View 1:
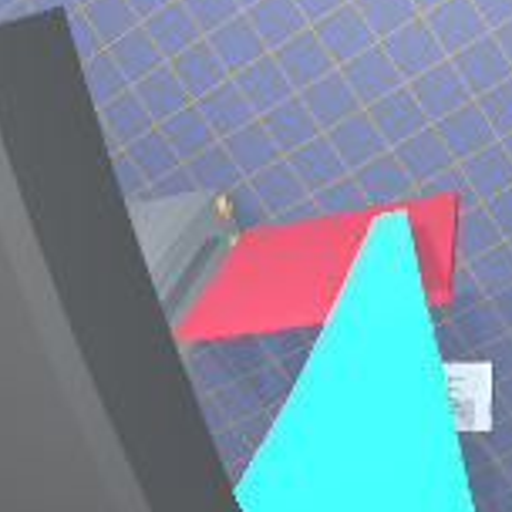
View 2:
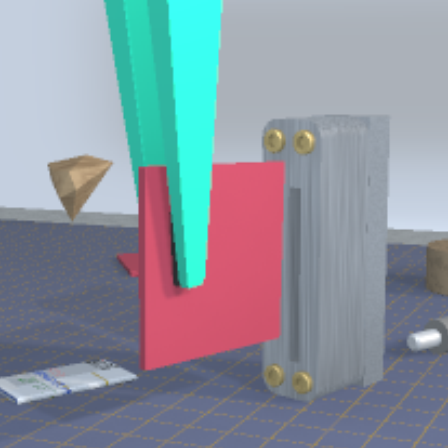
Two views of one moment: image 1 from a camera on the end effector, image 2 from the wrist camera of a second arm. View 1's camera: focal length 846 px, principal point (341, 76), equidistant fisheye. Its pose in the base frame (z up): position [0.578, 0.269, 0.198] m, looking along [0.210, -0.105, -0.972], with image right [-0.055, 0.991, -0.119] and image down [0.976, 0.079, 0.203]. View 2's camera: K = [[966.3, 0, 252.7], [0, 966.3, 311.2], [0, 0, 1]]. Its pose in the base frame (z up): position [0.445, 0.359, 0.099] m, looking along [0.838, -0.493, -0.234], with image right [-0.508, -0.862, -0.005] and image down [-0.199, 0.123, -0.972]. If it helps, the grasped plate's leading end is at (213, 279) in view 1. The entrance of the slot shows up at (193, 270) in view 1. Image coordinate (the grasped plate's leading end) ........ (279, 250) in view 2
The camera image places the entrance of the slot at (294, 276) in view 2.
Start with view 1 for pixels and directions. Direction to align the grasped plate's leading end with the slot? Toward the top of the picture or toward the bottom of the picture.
Up
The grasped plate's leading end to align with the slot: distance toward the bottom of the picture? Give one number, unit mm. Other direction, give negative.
-2.5
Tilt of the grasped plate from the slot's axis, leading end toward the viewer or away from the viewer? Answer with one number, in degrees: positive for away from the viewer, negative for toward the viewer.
2
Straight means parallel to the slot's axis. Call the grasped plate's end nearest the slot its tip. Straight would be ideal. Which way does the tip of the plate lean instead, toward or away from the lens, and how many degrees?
Away from the lens, 2°
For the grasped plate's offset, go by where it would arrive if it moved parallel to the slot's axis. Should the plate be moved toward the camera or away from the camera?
away from the camera
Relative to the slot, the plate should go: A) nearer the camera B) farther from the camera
B
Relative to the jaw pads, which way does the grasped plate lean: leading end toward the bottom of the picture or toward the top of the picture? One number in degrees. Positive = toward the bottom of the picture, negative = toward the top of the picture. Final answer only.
0
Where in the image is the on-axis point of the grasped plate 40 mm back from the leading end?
(418, 244)
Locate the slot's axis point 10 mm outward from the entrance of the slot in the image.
(239, 262)
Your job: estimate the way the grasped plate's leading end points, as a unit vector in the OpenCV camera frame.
[-0.95, 0.22, 0.20]
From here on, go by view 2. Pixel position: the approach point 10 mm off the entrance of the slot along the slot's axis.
(269, 282)
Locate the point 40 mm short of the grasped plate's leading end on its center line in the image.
(164, 267)
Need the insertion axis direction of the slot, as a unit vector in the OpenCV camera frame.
[0.66, -0.18, 0.73]
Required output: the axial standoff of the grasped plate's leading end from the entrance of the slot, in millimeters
6.7 mm
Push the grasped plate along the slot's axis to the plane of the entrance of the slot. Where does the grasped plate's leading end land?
(295, 247)
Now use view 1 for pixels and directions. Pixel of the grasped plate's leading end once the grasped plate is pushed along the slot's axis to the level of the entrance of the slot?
(181, 285)
